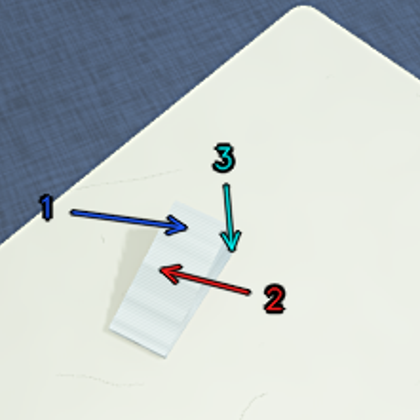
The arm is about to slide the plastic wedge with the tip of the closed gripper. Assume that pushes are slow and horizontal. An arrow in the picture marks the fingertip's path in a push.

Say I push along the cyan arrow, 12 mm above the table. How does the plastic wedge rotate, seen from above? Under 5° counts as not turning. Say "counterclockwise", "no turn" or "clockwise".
clockwise
